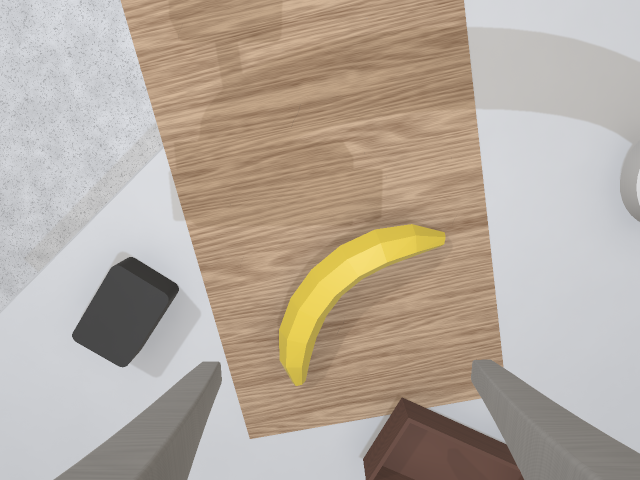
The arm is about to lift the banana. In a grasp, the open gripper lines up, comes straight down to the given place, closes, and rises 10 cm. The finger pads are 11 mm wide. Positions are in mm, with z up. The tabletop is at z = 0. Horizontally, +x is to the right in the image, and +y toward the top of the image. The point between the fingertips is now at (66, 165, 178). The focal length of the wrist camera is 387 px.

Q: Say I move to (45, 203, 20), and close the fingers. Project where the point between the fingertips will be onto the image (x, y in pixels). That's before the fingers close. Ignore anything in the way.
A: (308, 217)

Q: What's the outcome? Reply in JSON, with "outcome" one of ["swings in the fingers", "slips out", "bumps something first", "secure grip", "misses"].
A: {"outcome": "misses"}
